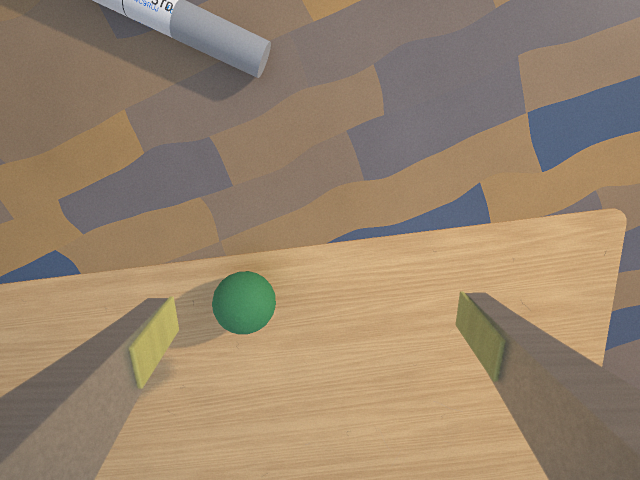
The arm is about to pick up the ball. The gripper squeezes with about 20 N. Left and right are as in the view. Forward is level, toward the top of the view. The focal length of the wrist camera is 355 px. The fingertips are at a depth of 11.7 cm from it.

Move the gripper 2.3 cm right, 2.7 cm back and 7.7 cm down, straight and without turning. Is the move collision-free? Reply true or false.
false

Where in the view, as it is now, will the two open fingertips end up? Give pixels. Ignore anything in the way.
[275, 282] and [439, 279]
